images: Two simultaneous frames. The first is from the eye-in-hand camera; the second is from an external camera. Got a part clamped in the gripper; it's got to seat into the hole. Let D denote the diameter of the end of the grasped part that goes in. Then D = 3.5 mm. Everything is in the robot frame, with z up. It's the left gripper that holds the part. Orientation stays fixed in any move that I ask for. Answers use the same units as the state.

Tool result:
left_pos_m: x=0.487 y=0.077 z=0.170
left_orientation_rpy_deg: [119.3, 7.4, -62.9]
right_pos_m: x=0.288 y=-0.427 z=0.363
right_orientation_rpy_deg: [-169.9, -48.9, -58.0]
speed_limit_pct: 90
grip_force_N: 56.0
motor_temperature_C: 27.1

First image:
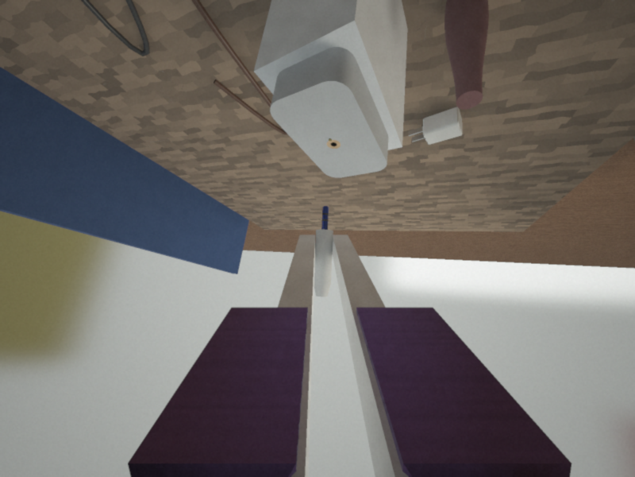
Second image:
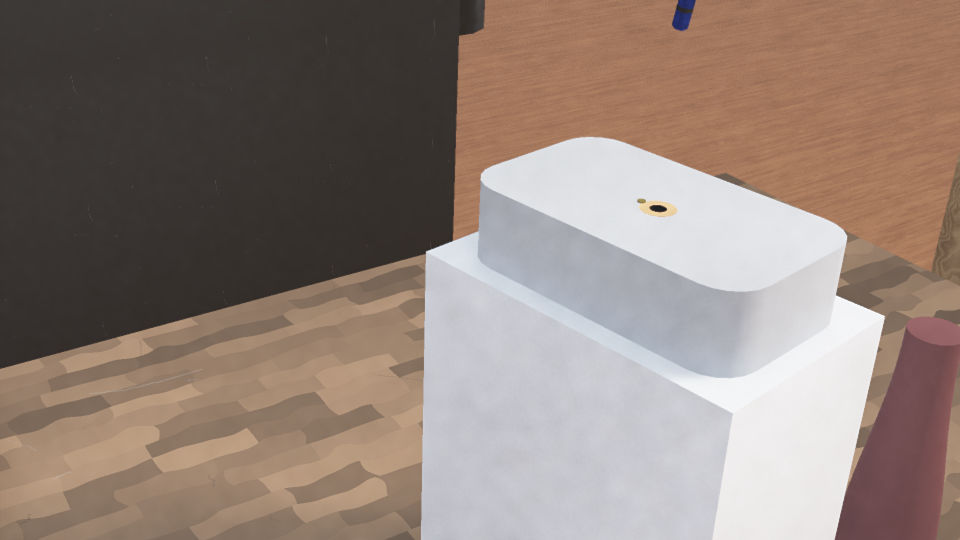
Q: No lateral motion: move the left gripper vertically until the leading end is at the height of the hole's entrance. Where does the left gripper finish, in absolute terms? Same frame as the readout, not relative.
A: x=0.487 y=0.077 z=0.129
